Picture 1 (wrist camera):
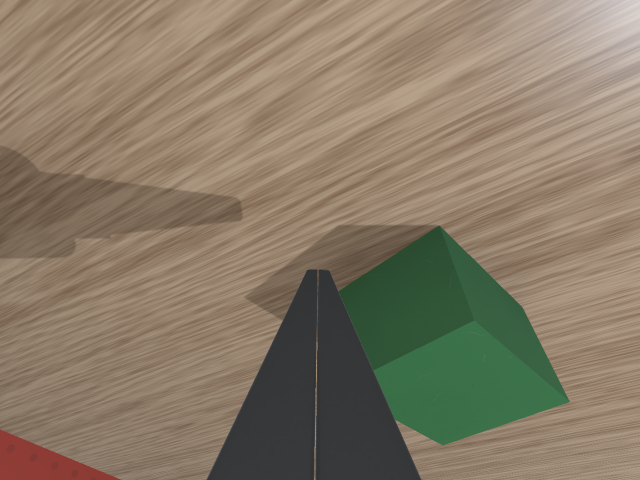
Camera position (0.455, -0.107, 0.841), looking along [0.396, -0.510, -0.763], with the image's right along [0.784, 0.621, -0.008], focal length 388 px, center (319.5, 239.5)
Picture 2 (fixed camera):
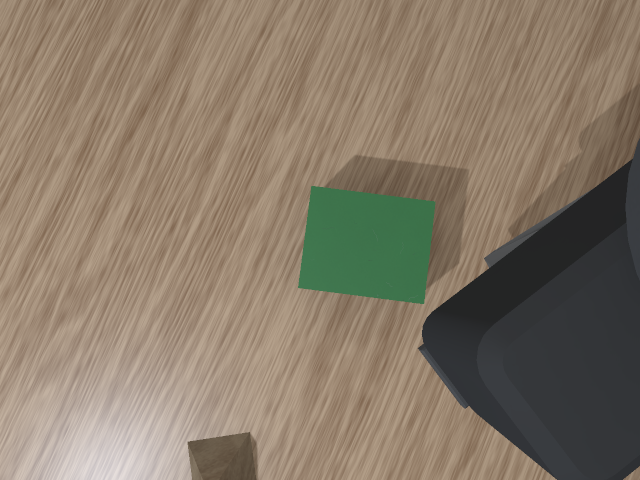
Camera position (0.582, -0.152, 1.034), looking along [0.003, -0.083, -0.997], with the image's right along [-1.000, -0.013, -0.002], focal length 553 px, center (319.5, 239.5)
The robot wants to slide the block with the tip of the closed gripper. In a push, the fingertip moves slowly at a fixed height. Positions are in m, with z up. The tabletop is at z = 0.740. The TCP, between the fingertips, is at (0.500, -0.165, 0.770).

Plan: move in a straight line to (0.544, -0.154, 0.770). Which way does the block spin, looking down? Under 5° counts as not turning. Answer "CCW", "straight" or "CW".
CW

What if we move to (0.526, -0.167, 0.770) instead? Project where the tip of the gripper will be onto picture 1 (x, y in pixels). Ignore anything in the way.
(383, 321)

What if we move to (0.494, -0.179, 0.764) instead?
(272, 280)

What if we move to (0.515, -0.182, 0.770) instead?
(324, 331)

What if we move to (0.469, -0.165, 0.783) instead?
(197, 257)

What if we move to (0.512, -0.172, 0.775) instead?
(337, 325)

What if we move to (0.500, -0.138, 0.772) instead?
(390, 220)
